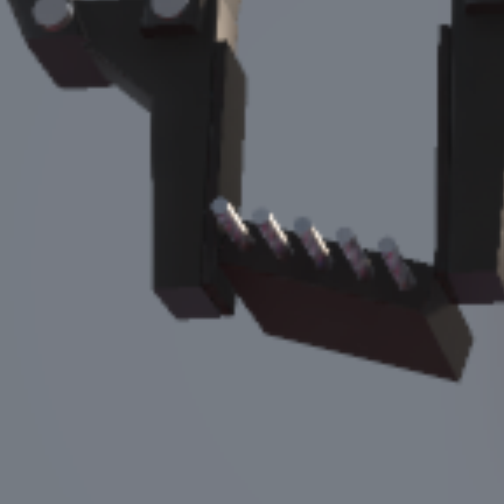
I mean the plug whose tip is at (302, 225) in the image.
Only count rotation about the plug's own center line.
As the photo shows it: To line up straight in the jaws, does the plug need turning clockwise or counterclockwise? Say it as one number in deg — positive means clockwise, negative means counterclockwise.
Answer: -17

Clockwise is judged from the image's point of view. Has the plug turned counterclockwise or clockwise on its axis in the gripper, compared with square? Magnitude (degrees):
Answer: Clockwise, 17 degrees

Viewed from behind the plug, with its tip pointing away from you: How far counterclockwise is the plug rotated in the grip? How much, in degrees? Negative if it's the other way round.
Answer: +17

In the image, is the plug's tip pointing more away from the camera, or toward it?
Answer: Toward

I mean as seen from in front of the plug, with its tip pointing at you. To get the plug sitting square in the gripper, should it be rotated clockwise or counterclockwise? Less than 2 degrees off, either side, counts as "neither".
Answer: Counterclockwise
